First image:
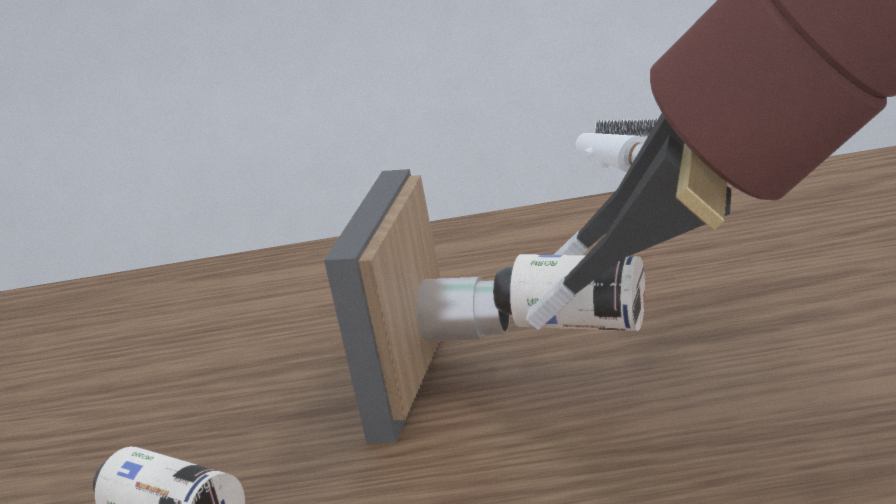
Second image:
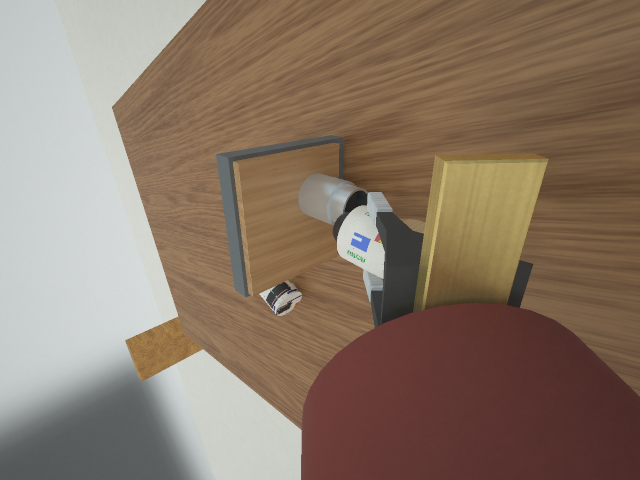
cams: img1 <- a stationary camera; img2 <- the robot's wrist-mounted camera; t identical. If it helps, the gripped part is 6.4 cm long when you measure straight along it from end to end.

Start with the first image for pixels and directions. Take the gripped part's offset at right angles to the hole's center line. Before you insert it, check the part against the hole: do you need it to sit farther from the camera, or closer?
Farther

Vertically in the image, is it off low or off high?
High

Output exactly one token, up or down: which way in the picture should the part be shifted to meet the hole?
down

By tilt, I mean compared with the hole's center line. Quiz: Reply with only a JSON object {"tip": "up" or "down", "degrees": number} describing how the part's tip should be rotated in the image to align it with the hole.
{"tip": "down", "degrees": 4}

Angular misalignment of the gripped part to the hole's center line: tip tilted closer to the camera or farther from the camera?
Farther

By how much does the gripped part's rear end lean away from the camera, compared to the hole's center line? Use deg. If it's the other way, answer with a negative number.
-3
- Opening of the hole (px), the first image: (504,307)
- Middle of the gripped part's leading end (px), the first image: (498,290)
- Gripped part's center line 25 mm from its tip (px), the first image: (552,291)
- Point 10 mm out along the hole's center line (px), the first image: (525,306)
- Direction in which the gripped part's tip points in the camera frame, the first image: [-0.95, -0.02, 0.32]
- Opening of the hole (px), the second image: (357,208)
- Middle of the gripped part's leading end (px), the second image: (342,226)
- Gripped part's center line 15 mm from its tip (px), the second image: (362,235)
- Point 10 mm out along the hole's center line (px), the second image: (370,213)
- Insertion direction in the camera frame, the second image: [-0.67, -0.32, 0.67]
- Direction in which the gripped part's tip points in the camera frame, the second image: [-0.69, -0.37, 0.62]
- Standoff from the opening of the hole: 0.001 m
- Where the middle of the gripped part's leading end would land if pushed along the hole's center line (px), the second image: (341,226)
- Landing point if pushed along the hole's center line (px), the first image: (496,290)

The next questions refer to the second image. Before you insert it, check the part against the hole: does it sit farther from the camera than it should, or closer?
Closer
